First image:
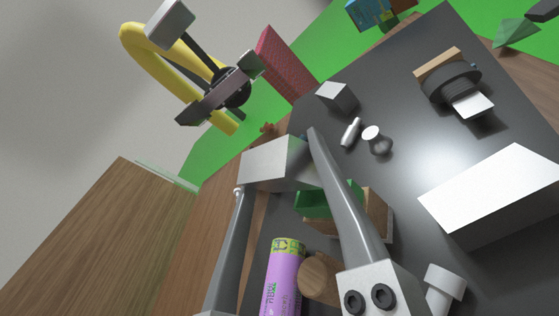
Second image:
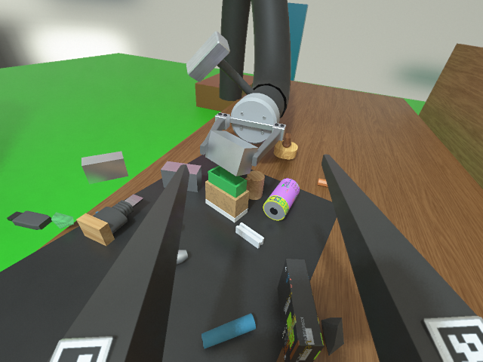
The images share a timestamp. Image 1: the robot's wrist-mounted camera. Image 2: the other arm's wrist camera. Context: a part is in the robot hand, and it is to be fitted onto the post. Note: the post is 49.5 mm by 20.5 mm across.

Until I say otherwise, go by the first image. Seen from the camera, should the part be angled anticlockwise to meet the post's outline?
Yes

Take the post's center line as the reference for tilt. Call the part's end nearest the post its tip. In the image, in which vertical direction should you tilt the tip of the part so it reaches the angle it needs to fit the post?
Down

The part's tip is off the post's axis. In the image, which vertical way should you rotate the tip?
Down

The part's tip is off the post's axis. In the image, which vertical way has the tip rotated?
Up

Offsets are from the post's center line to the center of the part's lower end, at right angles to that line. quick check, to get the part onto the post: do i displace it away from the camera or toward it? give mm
toward the camera, 8.0 mm

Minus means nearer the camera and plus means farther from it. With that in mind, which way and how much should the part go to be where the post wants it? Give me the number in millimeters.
-8.0 mm

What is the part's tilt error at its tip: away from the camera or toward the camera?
The tip is off by 8° away from the camera.

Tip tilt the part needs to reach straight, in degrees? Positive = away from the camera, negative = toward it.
-8°

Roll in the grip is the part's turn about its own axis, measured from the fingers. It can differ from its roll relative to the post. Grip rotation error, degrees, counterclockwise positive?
-25°

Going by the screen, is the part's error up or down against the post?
The error is up on the screen.

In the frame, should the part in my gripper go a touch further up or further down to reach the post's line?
down
